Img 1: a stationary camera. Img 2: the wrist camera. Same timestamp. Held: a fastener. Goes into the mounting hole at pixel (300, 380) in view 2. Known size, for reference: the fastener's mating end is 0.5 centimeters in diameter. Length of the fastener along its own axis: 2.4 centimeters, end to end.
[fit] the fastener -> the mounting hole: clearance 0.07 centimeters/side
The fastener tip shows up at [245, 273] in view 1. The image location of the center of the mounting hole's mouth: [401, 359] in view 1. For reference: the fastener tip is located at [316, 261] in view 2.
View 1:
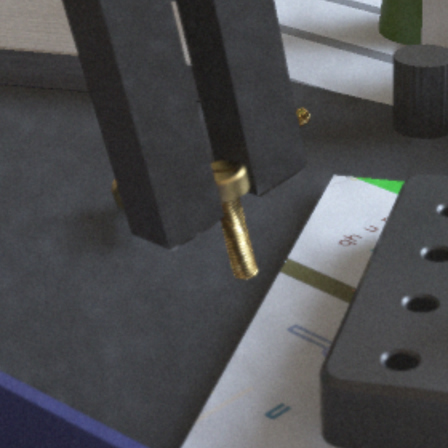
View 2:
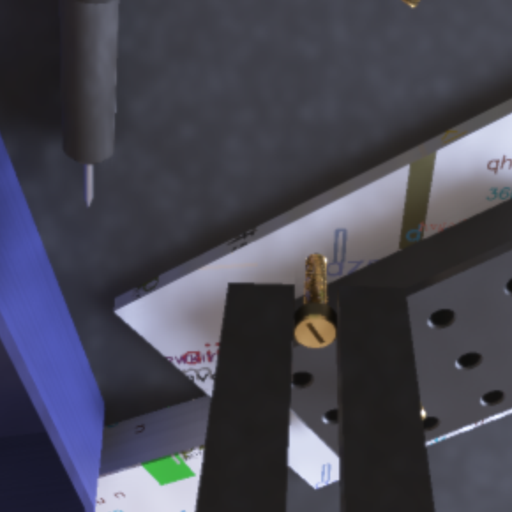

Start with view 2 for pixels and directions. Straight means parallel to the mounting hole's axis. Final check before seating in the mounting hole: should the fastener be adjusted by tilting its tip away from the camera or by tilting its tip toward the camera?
It should be adjusted by tilting its tip 5° toward the camera.
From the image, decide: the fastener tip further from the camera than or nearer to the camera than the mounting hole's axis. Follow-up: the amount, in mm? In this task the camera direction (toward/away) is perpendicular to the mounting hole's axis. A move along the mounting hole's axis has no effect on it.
Nearer, 44 mm
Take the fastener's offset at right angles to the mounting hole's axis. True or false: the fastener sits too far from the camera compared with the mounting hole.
False
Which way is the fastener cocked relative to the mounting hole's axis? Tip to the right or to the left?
Right
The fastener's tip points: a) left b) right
b
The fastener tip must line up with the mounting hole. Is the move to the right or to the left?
Left
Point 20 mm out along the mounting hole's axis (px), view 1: [402, 265]
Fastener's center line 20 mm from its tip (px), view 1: [224, 188]
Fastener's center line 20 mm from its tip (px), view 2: [315, 320]
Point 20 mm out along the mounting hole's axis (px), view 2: [309, 442]
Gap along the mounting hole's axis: 0 mm
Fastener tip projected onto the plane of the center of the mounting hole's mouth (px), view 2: [315, 259]
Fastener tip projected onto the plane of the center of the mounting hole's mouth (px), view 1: [245, 275]
